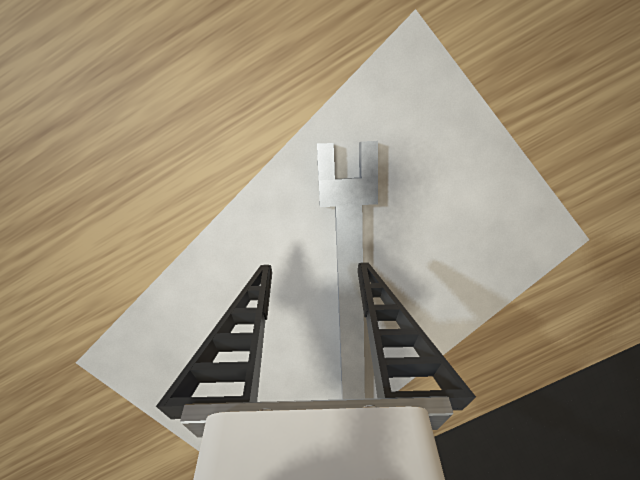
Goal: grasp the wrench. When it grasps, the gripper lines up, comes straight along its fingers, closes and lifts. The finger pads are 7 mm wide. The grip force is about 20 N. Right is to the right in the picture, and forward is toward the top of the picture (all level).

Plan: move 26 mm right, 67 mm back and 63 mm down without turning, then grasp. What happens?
It's held firmly, and lifts cleanly.

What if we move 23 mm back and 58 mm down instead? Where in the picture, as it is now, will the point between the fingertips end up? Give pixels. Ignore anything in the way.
(314, 271)

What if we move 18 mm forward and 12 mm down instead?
(314, 229)

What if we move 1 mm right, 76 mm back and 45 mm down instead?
(315, 344)

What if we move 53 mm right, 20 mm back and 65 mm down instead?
(383, 263)

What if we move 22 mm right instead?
(356, 267)

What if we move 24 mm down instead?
(314, 254)

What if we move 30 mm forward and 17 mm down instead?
(314, 207)
